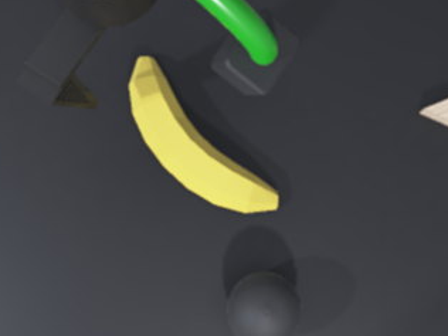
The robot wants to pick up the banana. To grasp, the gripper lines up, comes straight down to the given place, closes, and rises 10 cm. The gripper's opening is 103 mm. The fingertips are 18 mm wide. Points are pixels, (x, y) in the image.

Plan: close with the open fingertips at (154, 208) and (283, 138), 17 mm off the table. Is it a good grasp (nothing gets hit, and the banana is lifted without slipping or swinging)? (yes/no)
no
